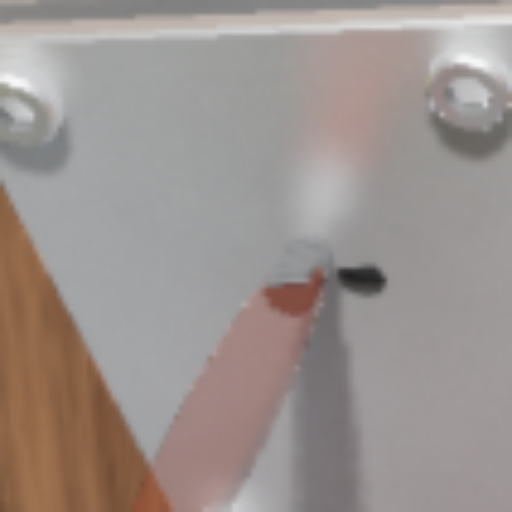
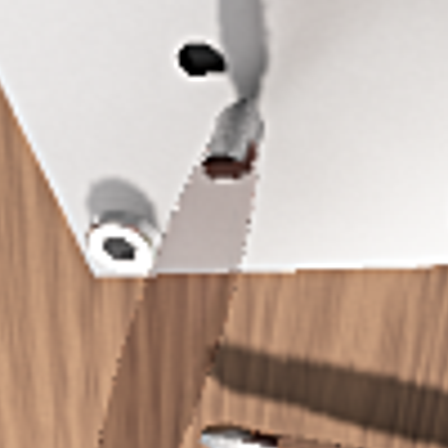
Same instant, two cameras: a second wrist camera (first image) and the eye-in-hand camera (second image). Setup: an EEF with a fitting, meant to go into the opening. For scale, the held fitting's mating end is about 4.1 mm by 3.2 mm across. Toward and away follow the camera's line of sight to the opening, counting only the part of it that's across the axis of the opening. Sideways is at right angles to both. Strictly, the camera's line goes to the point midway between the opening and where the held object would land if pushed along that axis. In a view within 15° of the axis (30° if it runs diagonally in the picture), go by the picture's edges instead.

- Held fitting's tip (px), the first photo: [316, 240]
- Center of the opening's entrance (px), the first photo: [361, 278]
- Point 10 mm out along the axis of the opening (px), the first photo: [337, 353]
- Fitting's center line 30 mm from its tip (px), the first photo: [206, 457]
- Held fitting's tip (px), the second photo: [247, 105]
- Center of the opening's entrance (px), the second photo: [202, 62]
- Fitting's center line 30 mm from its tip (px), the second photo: [167, 358]
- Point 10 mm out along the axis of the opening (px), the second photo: [169, 126]
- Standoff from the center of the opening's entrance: 0.0002 m
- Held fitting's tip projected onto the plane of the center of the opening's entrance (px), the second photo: [247, 104]
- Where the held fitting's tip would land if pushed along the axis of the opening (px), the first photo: [317, 239]

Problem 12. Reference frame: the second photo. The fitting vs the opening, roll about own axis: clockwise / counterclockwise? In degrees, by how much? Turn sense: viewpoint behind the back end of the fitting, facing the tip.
Can't tell exactly from this view: probably between 16° clockwise and 14° counterclockwise. A closer look or another angle would help.

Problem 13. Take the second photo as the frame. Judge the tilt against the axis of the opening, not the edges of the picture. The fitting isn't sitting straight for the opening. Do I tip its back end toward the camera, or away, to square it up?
Toward

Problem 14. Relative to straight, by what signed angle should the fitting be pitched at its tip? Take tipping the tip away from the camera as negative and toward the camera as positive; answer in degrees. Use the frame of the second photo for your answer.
-6°

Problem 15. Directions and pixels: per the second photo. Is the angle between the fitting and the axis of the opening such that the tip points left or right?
Left

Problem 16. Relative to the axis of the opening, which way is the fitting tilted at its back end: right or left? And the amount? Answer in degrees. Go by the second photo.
Right, 4°

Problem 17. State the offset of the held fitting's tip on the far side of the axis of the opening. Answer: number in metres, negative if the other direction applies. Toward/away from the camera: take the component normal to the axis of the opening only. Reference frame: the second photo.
0.0020

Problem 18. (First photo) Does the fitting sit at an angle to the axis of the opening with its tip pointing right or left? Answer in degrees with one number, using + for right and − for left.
4

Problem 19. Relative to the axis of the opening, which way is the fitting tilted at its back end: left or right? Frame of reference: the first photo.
Left
